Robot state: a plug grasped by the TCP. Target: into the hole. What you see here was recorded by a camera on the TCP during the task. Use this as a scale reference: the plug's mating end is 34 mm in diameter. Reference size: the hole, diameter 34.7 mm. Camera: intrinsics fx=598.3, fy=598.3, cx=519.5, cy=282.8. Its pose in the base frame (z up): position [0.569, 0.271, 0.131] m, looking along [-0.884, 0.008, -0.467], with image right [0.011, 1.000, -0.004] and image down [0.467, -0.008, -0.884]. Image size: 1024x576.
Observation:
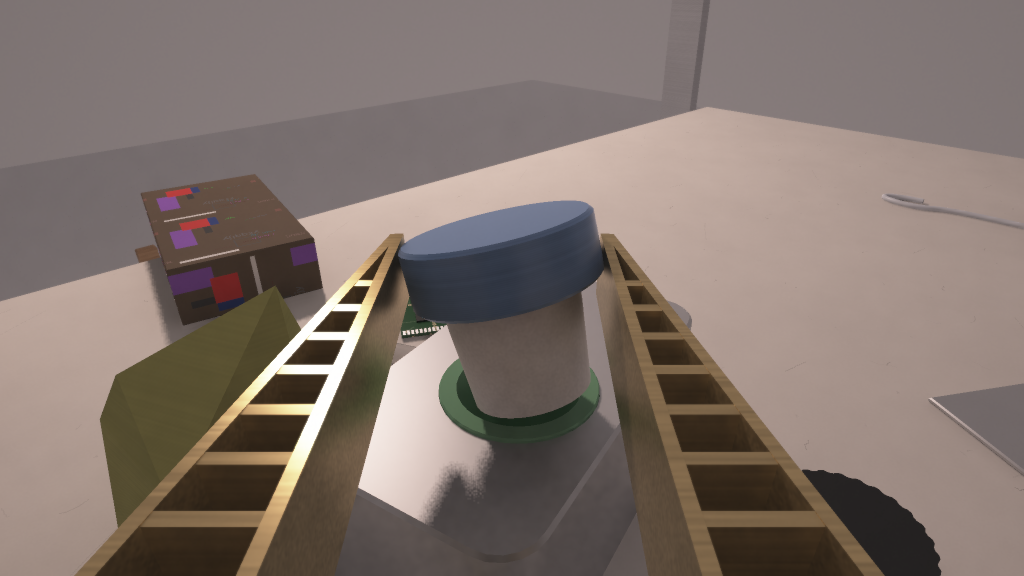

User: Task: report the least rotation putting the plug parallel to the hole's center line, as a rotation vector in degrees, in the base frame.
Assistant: [-12, 12, 0]
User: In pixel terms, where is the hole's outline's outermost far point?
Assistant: (519, 348)
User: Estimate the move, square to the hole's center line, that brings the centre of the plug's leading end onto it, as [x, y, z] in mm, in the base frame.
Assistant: [-9.7, -3.5, 0.0]
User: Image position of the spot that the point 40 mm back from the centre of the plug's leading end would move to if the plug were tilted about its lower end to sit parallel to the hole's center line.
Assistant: (533, 245)
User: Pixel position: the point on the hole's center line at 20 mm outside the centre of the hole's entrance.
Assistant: (518, 322)
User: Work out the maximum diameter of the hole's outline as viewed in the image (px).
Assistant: 125 px
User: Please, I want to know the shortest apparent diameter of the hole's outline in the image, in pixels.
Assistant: 77 px
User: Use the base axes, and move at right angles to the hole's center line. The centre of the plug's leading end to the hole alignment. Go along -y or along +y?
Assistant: -y
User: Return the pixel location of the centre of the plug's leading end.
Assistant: (532, 387)
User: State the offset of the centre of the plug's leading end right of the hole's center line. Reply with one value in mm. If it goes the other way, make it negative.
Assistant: 3.6
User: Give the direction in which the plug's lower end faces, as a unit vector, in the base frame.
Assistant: [0.21, 0.21, -0.96]
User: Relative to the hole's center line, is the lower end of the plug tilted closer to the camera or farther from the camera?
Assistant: Closer
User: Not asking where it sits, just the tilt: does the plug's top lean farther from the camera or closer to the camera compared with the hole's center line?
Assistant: Farther
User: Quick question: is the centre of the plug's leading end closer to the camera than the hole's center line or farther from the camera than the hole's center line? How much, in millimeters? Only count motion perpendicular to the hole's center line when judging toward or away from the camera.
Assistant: Closer, 9.7 mm
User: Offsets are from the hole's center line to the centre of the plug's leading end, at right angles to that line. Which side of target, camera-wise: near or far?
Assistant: Near.
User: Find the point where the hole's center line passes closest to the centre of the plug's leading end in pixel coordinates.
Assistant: (519, 365)
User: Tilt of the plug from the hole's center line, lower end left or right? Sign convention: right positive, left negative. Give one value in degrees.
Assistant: 12
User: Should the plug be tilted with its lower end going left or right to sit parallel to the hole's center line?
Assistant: Left
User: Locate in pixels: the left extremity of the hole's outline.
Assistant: (456, 383)
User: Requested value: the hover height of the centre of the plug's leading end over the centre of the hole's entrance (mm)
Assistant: 6.3 mm
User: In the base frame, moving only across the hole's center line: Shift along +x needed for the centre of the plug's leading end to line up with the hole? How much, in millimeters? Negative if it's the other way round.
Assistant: -9.7
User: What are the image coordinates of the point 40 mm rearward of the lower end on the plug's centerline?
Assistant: (497, 238)
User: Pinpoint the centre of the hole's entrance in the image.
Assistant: (519, 384)
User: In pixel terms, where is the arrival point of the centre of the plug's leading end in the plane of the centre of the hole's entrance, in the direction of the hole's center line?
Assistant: (532, 406)
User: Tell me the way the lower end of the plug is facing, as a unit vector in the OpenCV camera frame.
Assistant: [0.22, 0.94, 0.27]
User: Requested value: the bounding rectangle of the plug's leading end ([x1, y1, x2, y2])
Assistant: [475, 361, 590, 418]
